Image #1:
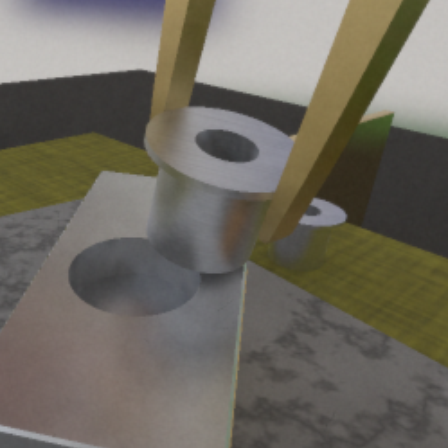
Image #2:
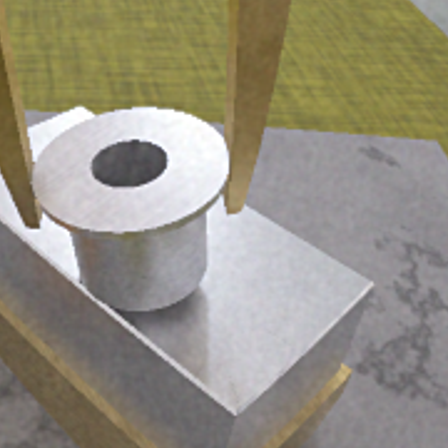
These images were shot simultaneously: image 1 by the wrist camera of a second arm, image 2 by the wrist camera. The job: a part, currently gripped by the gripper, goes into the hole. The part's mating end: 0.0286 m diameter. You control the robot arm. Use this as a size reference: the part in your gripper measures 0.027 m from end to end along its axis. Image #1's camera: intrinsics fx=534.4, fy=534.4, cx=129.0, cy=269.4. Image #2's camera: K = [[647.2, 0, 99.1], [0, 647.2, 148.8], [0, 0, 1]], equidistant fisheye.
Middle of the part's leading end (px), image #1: [199, 237]
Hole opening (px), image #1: [134, 272]
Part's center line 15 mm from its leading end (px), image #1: [213, 189]
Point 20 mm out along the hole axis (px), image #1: [137, 202]
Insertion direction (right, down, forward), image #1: [-0.03, 0.81, 0.59]
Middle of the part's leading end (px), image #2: [143, 261]
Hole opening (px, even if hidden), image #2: [139, 214]
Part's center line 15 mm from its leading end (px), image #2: [136, 210]
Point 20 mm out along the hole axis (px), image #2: [143, 146]
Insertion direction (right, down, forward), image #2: [-0.01, 0.84, 0.55]
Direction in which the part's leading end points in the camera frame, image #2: [0.14, 0.80, 0.58]
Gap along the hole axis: 3.6 mm
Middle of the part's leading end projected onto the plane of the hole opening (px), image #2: [142, 272]
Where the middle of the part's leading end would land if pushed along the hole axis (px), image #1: [197, 248]
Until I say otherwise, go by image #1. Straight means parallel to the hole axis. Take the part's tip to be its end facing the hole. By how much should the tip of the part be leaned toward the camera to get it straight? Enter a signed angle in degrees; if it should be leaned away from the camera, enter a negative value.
5°
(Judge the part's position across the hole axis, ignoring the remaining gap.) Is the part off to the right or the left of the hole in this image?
The right
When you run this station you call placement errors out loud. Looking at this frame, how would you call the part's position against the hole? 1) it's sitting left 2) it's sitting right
2
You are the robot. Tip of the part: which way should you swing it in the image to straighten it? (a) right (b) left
a
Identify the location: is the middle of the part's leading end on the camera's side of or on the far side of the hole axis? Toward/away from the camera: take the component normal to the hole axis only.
Far side
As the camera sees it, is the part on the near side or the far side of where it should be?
the far side
